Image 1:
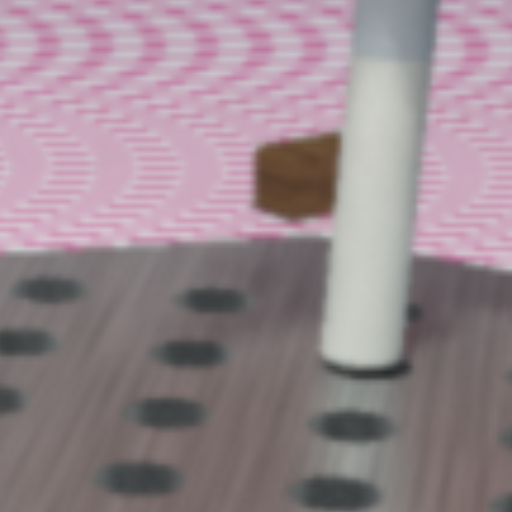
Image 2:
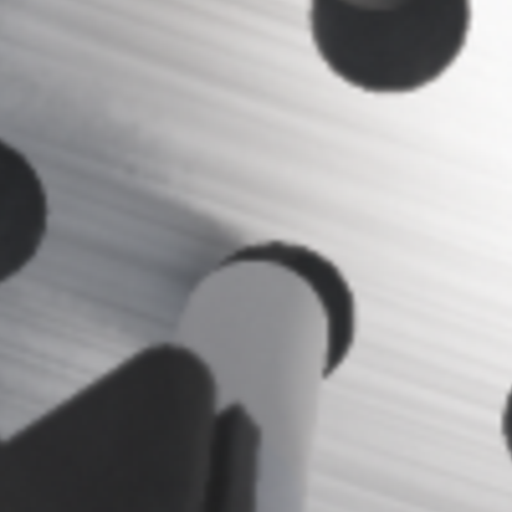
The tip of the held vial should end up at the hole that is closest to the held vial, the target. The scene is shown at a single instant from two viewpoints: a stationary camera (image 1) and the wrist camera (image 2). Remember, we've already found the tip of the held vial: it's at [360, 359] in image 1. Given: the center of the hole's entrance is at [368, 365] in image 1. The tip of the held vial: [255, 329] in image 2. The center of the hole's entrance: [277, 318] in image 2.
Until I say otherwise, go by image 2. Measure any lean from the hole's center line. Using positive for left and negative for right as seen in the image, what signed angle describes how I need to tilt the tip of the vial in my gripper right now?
2°
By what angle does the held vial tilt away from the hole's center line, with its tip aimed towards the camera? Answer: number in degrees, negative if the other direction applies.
-3
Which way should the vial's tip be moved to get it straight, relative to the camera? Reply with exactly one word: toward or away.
toward
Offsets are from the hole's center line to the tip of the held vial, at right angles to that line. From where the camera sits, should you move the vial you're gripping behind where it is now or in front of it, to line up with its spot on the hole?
In front
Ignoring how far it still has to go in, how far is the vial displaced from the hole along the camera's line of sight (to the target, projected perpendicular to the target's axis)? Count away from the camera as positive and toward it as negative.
+1 mm
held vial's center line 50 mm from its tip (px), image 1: [392, 52]
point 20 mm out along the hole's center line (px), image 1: [375, 246]
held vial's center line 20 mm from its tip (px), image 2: [238, 391]
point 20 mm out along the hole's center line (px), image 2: [272, 392]
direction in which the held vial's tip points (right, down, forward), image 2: [-0.01, -0.19, 0.98]
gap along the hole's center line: 1 mm
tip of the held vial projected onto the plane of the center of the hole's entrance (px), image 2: [255, 327]
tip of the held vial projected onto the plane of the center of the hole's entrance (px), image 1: [359, 362]
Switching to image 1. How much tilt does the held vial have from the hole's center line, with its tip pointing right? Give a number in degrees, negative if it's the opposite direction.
-2
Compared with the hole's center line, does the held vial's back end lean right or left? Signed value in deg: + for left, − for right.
-2
